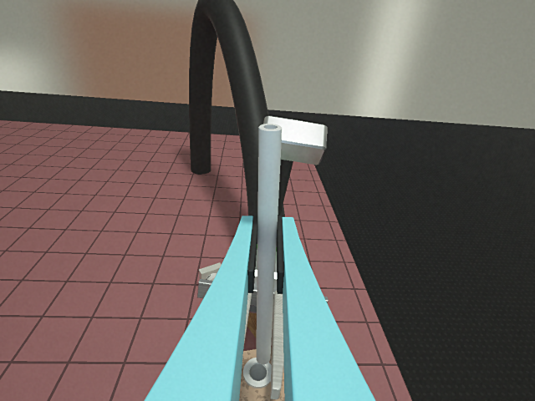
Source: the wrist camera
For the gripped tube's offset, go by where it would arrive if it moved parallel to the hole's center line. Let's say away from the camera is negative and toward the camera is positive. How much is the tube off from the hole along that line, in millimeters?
-2 mm

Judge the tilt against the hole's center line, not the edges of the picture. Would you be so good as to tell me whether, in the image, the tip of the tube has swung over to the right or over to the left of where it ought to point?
It has swung 3° over to the right.

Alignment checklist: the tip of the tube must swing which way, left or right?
left

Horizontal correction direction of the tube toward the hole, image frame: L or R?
L

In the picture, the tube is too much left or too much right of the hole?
Too much right

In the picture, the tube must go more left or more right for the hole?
More left
